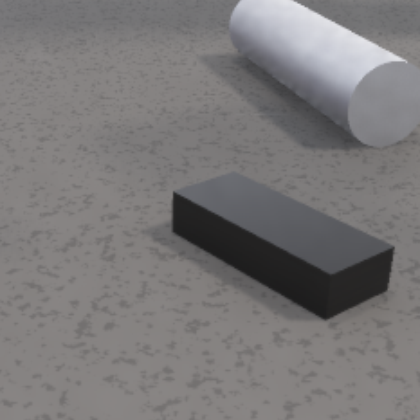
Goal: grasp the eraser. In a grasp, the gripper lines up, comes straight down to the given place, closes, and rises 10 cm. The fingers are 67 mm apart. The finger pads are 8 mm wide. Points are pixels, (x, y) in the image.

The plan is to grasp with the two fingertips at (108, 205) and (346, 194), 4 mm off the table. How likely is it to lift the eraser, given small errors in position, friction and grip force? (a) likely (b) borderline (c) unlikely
c
